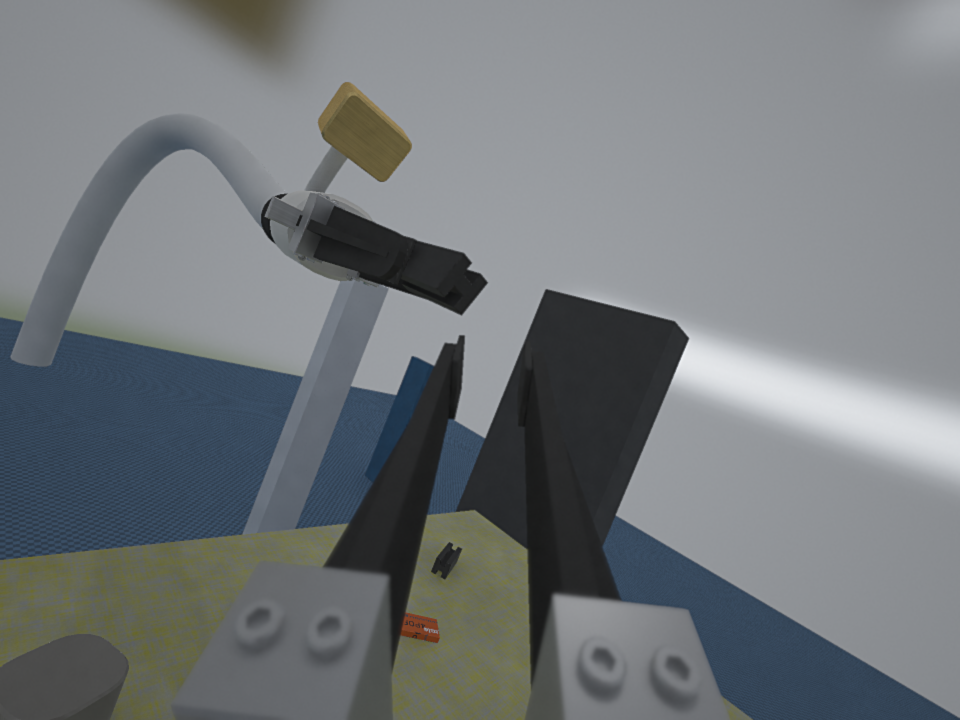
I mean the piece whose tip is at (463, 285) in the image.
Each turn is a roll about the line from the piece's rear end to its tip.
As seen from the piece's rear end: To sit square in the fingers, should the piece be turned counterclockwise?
No
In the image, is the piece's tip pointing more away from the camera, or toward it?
Toward
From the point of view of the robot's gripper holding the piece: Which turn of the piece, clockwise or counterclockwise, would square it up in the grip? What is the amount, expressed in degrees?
Clockwise, 18.2°
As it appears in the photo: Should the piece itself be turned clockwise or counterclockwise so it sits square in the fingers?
Counterclockwise
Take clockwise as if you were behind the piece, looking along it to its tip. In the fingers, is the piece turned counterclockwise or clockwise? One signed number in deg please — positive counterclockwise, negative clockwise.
18.2
